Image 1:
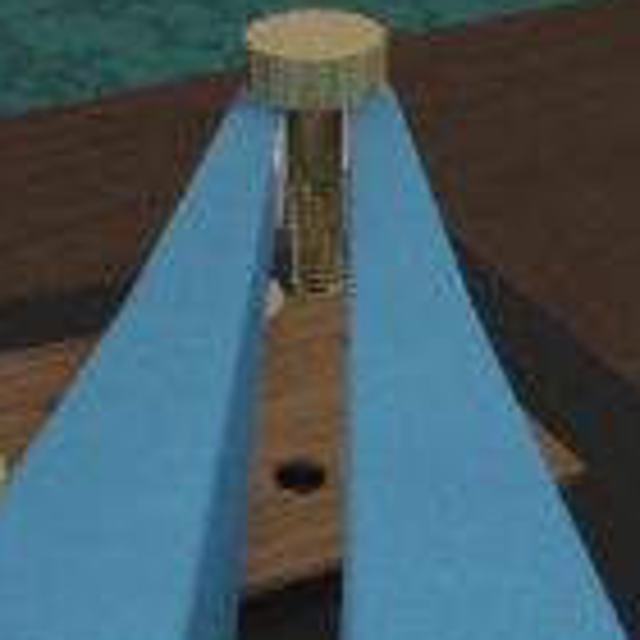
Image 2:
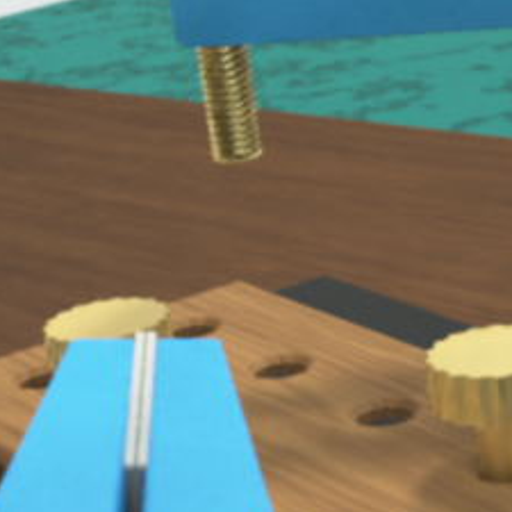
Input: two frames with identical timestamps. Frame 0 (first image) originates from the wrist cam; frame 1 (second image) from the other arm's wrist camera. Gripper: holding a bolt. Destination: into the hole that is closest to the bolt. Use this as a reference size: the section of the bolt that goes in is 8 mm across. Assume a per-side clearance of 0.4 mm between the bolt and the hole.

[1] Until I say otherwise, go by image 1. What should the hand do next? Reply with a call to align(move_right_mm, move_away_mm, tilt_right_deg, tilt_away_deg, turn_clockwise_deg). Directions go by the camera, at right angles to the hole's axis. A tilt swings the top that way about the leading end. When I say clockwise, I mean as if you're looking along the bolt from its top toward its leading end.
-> align(0.0, -1.9, 6, 0, 0)

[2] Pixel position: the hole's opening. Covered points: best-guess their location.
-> (299, 470)

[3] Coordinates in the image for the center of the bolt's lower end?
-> (318, 282)

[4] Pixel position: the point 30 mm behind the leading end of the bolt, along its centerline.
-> (315, 96)

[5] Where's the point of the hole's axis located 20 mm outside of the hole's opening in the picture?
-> (309, 373)

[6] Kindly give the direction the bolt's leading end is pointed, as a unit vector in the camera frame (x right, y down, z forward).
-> [0.00, 0.93, 0.38]

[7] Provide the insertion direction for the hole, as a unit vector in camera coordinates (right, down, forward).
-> [-0.10, 0.92, 0.37]

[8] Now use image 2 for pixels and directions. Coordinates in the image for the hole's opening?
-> (280, 366)

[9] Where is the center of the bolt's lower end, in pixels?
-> (237, 155)

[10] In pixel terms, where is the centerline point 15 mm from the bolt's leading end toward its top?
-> (224, 62)

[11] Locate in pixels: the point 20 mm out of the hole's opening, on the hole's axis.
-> (263, 248)

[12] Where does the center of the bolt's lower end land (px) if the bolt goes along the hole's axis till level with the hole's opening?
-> (268, 367)

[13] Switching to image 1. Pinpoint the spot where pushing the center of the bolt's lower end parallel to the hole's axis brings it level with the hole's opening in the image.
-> (300, 462)

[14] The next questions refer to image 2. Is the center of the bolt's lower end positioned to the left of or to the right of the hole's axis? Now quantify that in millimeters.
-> Left, 2 mm

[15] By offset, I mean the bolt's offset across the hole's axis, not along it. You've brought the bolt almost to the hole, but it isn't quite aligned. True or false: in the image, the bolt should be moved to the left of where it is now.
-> False
